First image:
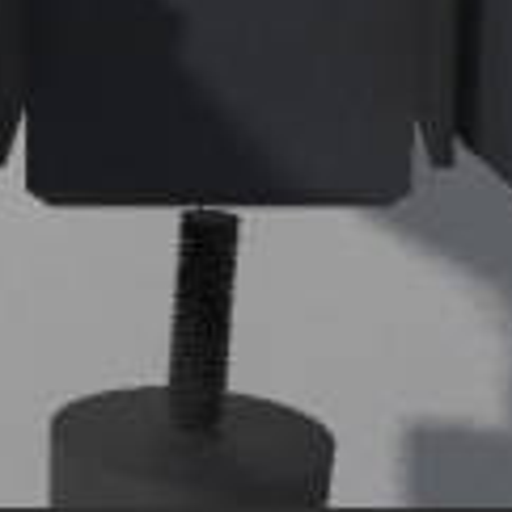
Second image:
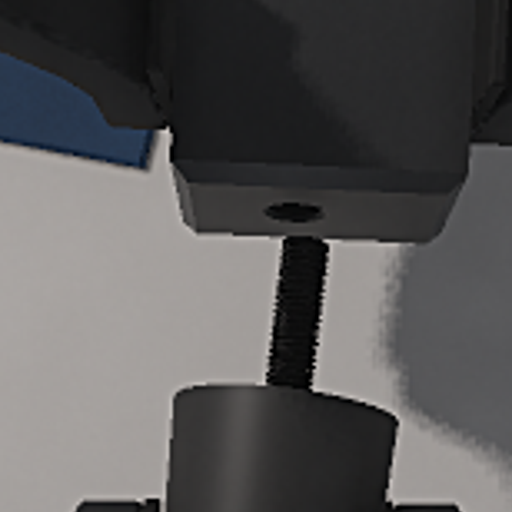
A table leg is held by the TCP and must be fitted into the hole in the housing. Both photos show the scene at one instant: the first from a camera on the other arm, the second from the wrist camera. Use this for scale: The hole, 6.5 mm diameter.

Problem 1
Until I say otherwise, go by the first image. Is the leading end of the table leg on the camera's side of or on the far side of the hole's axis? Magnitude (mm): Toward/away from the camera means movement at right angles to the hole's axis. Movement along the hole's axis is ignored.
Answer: far side, 0.8 mm
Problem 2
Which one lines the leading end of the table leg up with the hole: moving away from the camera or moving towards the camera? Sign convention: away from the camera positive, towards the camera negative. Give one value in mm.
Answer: -0.8
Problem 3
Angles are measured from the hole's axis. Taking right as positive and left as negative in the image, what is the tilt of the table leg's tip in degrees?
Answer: 4°
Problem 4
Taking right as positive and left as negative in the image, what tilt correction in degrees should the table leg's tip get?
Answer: -4°
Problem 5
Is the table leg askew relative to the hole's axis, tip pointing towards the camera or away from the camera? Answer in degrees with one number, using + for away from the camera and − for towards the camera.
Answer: 3
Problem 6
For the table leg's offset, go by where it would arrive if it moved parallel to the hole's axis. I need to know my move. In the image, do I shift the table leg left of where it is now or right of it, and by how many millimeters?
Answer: Left of it, 1.5 mm
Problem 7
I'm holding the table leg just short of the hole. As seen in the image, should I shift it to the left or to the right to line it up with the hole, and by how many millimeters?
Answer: To the left, 1.5 mm
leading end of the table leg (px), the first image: [210, 215]
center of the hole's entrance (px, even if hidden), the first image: [193, 181]
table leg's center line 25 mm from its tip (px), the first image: [189, 474]
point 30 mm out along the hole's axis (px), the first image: [192, 490]
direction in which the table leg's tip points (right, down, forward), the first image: [0.08, -1.00, -0.03]
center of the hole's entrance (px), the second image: [295, 212]
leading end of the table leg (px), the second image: [306, 243]
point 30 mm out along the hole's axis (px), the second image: [283, 460]
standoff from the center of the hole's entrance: 3.4 mm
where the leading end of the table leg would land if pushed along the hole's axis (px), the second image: [307, 215]
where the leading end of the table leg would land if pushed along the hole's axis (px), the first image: [210, 179]
